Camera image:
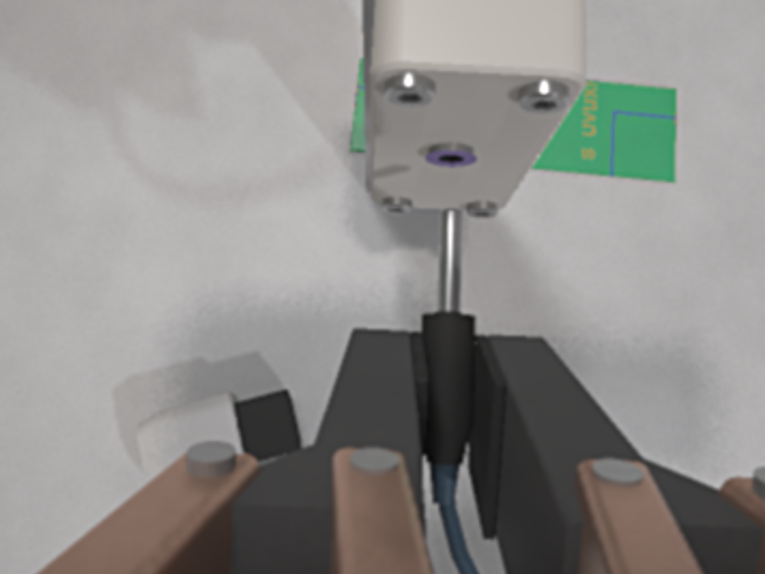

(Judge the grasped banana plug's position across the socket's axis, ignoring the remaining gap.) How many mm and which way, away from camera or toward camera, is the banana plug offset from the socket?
2 mm away from the camera.
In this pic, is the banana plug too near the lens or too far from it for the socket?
Too far
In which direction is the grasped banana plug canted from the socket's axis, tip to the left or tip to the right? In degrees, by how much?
0 deg
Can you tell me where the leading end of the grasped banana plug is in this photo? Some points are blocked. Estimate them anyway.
(451,210)
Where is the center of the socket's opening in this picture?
(451,158)
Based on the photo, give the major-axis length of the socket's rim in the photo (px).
26 px
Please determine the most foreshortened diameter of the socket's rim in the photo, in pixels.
8 px
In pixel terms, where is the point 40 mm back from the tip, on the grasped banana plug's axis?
(444,453)
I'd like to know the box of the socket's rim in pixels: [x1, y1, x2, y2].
[438, 154, 464, 162]
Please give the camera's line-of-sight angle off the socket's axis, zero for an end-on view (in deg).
71 deg
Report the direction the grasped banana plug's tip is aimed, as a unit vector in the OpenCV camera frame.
[0.05, -0.98, 0.21]
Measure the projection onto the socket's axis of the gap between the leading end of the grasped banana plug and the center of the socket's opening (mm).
9 mm
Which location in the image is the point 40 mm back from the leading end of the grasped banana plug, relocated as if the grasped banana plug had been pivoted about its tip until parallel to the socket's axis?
(444,453)
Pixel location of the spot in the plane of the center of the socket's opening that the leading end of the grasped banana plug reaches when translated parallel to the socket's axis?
(453,162)
